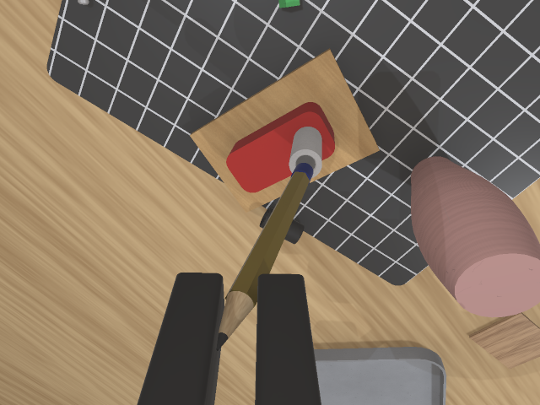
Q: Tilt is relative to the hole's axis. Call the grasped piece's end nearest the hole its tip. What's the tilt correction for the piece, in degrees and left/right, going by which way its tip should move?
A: 9° left

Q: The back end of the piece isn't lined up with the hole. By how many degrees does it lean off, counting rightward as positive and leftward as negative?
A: -9°
